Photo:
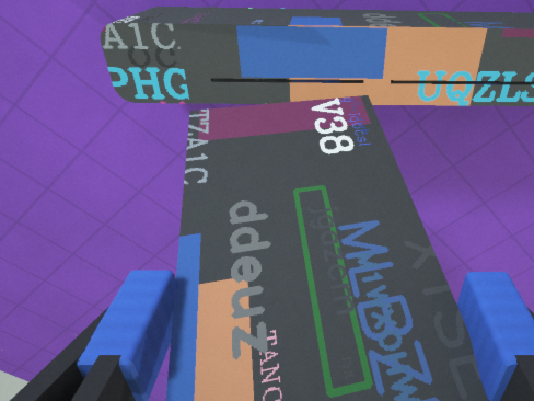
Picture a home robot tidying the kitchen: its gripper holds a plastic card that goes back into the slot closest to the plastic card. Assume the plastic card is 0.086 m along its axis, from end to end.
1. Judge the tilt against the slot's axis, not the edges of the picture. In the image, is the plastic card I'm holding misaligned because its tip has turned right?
No
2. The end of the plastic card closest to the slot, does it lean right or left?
It leans left.
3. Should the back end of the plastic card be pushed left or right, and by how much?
Left, 15°
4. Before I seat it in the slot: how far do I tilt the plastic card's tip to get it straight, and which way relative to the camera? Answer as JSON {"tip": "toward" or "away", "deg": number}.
{"tip": "away", "deg": 16}
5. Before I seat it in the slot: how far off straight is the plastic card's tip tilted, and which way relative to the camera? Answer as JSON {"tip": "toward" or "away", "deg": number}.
{"tip": "toward", "deg": 16}
